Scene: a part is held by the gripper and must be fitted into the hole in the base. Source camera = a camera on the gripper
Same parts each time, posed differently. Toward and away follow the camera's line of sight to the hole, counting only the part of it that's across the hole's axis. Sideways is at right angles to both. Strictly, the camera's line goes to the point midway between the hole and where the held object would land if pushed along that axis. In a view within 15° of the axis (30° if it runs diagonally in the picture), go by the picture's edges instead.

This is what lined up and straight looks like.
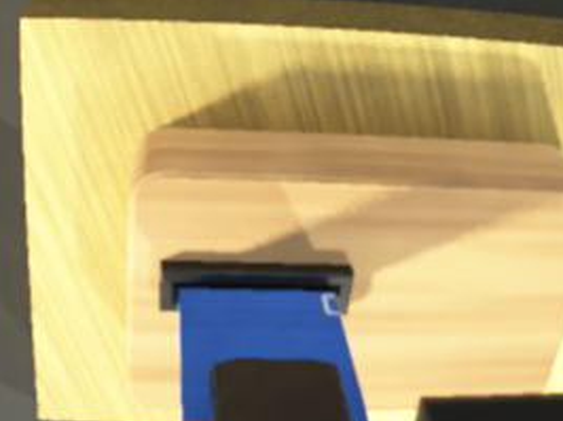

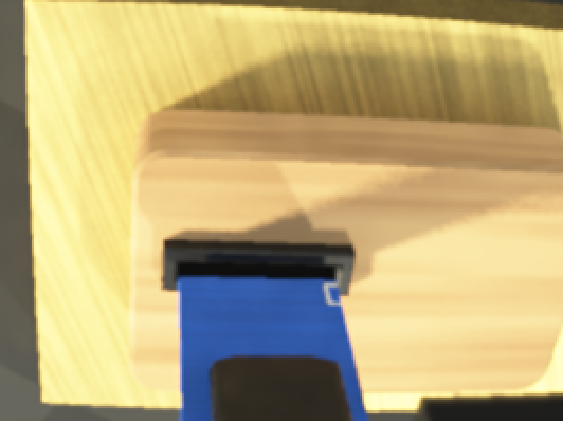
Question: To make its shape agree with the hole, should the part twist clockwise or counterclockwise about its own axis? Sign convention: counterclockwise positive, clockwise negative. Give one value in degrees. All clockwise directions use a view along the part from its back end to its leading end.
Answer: 0
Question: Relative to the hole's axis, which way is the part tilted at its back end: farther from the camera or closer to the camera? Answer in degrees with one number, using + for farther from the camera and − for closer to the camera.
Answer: +5
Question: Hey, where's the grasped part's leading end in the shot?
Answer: x=257, y=283

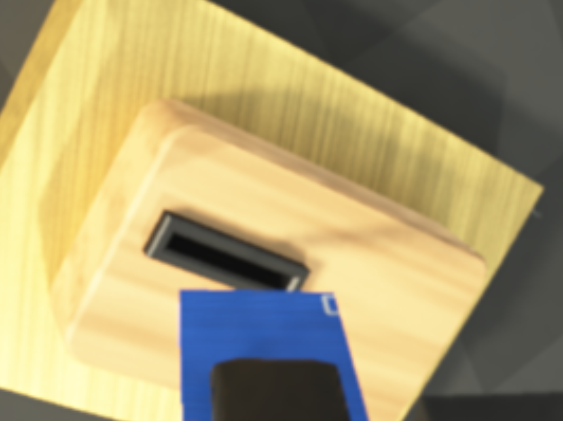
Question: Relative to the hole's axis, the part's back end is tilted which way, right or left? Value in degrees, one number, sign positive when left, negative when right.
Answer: +17
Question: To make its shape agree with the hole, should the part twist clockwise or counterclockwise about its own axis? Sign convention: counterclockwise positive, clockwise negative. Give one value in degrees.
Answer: -27
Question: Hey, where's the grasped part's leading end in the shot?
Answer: x=256, y=295

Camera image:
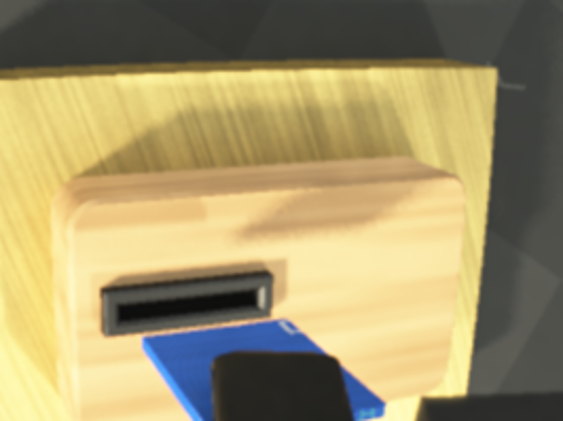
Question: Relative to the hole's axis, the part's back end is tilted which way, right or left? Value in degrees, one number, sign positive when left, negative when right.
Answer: 0
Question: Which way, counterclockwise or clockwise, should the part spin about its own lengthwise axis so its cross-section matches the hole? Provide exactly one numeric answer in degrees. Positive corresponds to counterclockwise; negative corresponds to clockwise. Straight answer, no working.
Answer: 0
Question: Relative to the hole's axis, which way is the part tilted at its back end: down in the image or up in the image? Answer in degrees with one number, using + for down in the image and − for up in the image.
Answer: 0
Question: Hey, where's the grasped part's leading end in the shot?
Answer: x=215, y=332

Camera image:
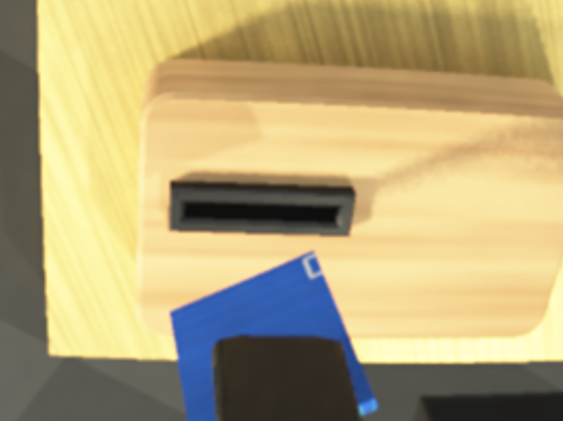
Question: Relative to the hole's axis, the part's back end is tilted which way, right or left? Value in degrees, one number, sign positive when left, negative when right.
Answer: -6
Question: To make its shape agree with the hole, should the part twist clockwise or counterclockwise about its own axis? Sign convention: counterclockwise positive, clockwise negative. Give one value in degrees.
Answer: -26
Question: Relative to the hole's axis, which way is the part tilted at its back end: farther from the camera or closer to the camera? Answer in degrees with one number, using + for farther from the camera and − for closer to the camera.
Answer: +5
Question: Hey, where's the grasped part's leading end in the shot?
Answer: x=242, y=285

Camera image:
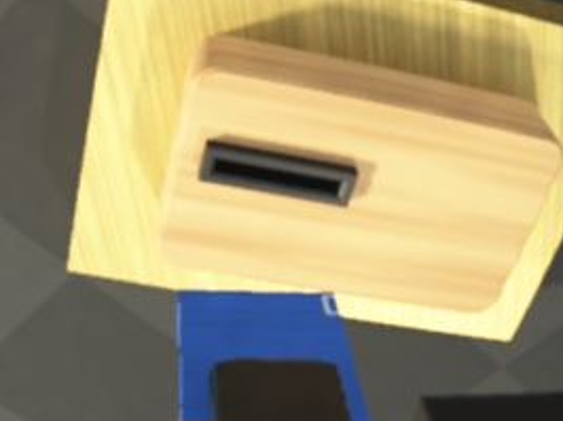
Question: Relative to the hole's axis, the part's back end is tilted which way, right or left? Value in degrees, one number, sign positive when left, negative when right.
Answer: -3
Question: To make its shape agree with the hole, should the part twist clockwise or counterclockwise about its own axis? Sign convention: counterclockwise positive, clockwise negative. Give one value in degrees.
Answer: -8
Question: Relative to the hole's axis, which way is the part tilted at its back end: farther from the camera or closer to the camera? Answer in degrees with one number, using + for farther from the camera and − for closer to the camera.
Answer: -4
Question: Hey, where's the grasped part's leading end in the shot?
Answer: x=256, y=295

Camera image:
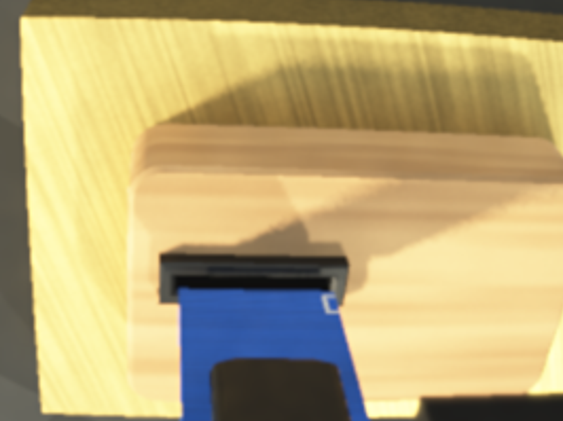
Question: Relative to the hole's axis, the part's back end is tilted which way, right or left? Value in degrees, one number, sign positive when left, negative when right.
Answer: 0
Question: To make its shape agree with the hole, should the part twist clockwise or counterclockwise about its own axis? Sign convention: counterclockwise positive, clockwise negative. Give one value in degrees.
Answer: 0
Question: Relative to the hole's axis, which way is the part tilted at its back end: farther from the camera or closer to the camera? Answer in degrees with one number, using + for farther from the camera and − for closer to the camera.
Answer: 0
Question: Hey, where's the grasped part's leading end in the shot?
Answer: x=256, y=295
